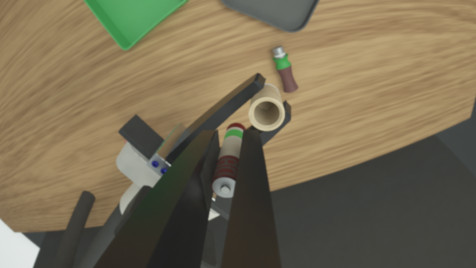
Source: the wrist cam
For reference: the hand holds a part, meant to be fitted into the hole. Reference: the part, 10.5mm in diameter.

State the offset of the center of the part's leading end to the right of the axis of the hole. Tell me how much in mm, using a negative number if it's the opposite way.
-14

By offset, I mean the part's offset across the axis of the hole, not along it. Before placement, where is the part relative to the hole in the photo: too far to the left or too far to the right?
It's too far to the left.

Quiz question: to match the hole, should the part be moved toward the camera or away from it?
Toward it

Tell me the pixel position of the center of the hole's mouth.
(266, 114)

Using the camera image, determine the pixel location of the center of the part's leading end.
(236, 131)

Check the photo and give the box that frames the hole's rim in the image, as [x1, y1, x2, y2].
[253, 101, 279, 126]

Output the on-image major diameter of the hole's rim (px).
26

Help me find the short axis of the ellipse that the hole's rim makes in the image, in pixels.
24

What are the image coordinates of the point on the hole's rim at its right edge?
(279, 115)

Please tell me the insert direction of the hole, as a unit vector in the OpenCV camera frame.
[0.03, -0.43, 0.90]

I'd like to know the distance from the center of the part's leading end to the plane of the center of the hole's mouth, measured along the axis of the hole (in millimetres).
0

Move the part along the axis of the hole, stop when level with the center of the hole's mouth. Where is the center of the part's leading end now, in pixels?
(236, 131)

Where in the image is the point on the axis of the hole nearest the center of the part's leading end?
(266, 114)
